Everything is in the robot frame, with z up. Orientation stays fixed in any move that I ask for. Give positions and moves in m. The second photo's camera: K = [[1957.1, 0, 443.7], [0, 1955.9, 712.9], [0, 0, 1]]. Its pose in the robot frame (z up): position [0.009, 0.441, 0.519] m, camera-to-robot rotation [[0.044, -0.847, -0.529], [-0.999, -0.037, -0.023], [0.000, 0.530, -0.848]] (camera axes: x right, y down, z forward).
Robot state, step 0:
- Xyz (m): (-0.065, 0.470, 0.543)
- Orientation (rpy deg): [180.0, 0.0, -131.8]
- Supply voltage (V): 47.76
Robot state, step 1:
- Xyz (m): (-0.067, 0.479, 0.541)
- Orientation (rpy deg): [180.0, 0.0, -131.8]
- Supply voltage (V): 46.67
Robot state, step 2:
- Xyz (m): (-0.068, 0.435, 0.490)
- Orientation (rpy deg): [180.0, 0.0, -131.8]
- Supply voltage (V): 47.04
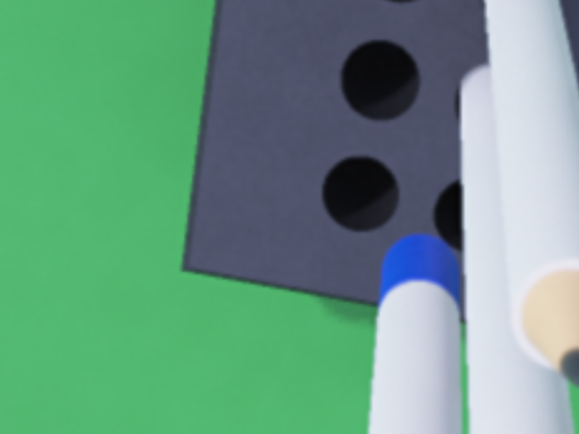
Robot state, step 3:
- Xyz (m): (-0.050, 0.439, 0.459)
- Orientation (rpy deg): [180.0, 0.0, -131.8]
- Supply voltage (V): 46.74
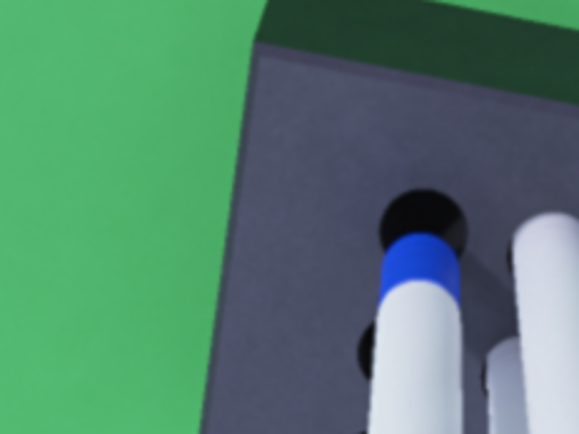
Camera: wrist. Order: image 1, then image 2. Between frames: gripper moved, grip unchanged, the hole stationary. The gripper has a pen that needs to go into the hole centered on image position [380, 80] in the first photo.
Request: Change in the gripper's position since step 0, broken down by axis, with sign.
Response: (0.015, -0.031, -0.084)

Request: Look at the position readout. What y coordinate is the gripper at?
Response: 0.439 m

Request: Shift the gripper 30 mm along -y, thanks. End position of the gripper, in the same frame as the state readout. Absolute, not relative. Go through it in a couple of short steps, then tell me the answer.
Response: Now at (-0.050, 0.439, 0.459)
Move by (0.000, -0.030, 0.000)
x: -0.050 + 0.000 = -0.050
y: 0.439 - 0.030 = 0.409
z: 0.459 + 0.000 = 0.459
Final answer: (-0.050, 0.409, 0.459)
